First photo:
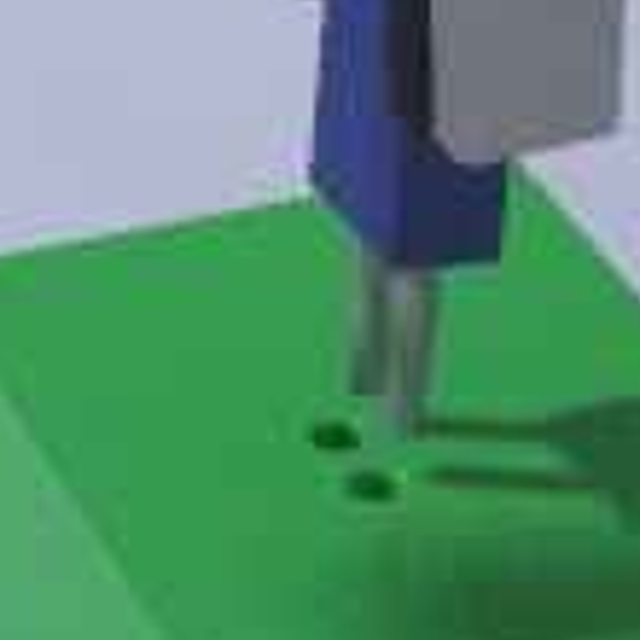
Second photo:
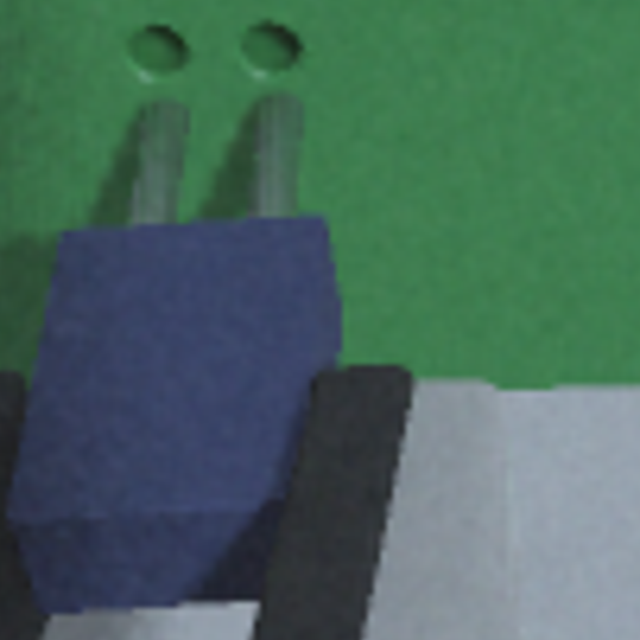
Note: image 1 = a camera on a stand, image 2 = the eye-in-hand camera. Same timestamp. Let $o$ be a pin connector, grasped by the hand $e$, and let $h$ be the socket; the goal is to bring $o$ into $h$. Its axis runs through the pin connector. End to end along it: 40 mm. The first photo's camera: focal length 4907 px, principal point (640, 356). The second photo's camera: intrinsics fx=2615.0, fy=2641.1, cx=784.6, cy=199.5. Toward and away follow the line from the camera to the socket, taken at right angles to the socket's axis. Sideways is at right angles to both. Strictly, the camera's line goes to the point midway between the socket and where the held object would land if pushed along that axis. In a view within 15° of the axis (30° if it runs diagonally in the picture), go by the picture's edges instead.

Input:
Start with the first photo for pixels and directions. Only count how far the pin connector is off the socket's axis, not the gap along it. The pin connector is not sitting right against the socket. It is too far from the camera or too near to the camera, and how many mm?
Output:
Too far from the camera, by 2.0 mm.

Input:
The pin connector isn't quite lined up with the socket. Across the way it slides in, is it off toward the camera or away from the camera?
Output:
away

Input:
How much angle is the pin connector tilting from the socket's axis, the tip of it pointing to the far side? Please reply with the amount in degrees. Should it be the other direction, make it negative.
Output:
-6

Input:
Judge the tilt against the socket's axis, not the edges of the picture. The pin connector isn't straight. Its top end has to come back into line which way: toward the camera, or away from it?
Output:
toward

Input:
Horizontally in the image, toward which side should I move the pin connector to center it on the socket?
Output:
The left.

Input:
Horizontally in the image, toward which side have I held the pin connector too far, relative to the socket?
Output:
The right.

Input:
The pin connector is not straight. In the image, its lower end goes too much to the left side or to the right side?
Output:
left

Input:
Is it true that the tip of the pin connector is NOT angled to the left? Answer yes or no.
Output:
no
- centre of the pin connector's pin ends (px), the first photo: (385, 409)
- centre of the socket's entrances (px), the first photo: (356, 459)
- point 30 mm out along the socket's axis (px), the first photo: (354, 119)
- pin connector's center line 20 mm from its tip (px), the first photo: (407, 174)
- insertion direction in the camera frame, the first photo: [-0.02, 0.86, 0.51]
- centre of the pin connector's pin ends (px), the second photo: (225, 112)
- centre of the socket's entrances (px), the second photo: (213, 52)
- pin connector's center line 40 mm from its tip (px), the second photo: (168, 556)
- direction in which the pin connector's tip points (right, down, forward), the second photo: [-0.07, -0.67, 0.74]
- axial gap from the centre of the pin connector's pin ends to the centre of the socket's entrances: 0.33 cm
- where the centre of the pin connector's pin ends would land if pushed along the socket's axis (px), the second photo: (233, 86)
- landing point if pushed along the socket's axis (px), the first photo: (385, 445)
